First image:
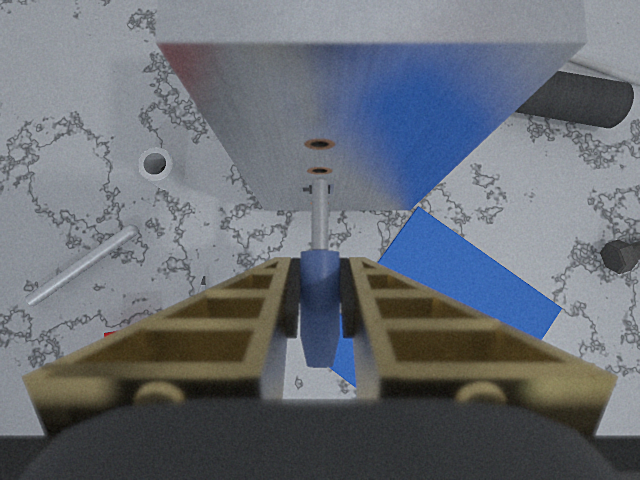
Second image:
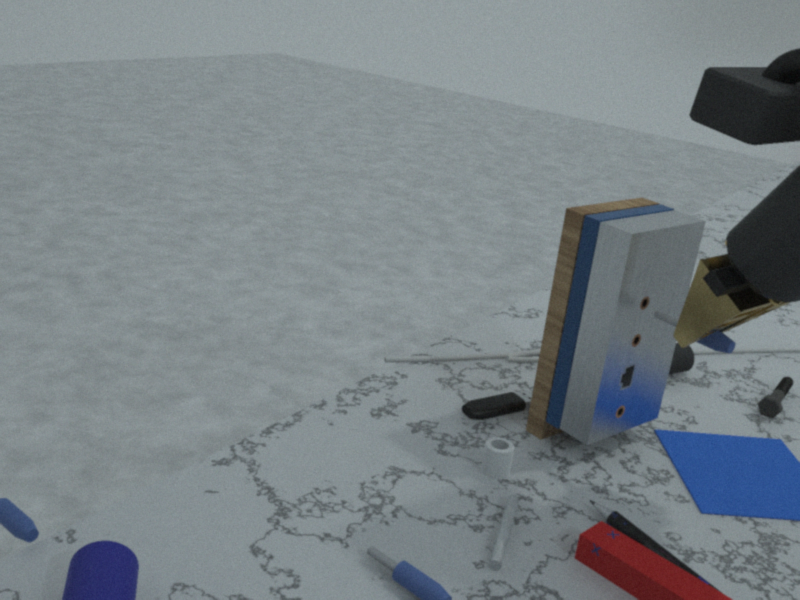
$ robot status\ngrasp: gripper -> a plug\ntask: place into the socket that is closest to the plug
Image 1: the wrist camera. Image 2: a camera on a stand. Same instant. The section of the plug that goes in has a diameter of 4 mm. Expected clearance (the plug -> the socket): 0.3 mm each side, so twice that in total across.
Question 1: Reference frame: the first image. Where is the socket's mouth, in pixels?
(319,144)

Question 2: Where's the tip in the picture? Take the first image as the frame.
(319,179)

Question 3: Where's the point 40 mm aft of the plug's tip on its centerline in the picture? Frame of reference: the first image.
(319,346)

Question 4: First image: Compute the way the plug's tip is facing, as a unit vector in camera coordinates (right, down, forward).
[0.00, -0.99, 0.13]

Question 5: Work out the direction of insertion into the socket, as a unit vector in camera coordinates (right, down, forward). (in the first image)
[0.00, -0.99, 0.13]

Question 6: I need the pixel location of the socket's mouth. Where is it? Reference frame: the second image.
(644,303)

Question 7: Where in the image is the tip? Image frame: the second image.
(656,313)

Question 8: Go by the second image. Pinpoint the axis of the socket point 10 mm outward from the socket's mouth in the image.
(660,310)

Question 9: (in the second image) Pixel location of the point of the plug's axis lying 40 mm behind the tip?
(723,344)

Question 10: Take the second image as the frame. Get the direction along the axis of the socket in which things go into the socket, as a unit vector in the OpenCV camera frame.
[-0.61, -0.36, 0.70]

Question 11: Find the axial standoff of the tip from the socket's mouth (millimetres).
7.8 mm

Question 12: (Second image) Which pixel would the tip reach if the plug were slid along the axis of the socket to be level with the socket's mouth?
(643,308)

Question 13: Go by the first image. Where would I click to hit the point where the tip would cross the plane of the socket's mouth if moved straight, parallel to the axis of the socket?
(319,148)

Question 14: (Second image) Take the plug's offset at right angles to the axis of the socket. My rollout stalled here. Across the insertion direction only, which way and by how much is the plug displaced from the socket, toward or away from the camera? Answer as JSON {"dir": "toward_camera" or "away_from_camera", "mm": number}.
{"dir": "away_from_camera", "mm": 1.2}

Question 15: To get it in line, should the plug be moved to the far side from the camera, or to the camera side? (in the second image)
To the camera side, 1.2 mm.

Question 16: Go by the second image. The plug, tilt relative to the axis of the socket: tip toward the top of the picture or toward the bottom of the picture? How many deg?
0.0°

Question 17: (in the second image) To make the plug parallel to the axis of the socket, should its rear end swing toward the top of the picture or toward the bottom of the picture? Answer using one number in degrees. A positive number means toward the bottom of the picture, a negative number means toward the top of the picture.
0.0
